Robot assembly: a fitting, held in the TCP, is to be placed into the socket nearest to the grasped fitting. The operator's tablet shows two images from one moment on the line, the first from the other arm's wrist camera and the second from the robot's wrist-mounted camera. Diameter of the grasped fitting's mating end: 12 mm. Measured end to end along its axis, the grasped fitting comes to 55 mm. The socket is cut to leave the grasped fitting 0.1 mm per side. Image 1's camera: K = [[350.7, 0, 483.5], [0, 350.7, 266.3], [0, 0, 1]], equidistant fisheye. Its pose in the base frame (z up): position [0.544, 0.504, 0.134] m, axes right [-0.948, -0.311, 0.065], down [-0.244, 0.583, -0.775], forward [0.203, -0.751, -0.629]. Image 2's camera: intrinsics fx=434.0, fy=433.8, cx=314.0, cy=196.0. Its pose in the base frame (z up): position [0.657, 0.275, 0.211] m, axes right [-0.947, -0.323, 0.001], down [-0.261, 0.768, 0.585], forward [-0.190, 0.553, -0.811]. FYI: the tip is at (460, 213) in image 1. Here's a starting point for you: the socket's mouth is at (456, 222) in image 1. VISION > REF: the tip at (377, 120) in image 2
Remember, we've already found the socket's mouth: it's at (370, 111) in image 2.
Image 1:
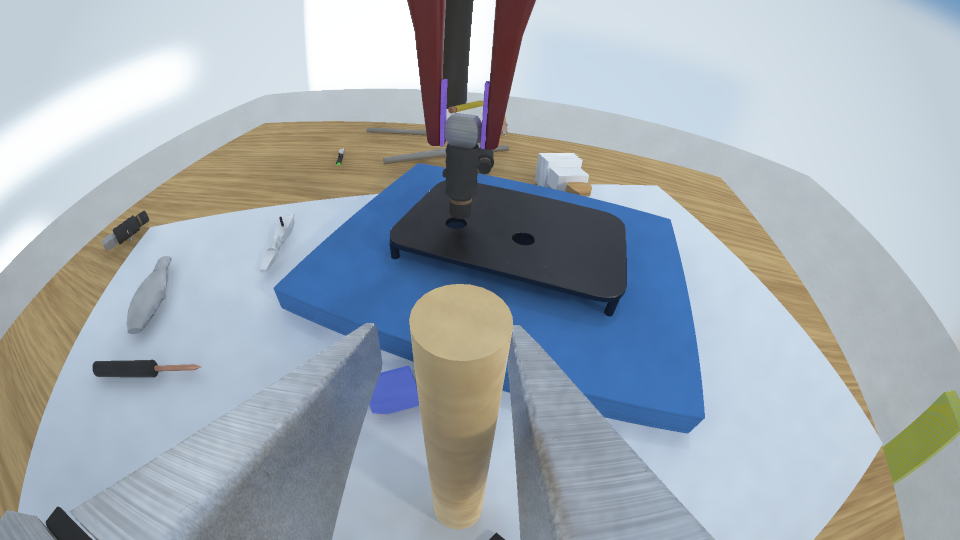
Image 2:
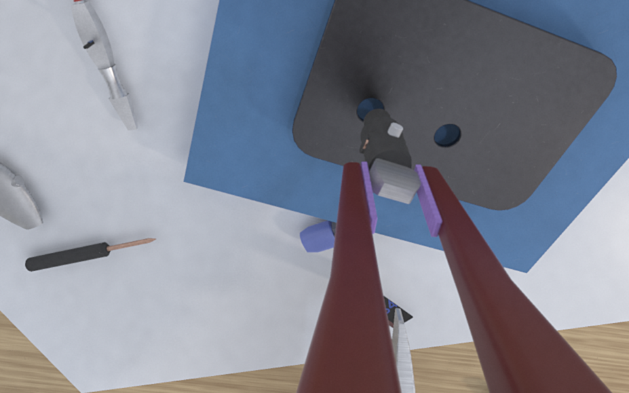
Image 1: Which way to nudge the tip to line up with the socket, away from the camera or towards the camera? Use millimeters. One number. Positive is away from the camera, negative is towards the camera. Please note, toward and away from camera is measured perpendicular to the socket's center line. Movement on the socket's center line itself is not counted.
1.5
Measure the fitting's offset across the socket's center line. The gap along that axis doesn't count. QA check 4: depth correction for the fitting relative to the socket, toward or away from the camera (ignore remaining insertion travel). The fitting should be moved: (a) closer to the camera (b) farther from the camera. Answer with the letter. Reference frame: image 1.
b
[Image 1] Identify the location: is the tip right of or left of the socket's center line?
right
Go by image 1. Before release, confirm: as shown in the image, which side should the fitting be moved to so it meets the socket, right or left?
Left
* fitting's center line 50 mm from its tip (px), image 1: (463, 125)
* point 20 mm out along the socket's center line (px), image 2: (375, 131)
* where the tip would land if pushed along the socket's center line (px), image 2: (375, 114)
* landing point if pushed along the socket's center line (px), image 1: (459, 224)
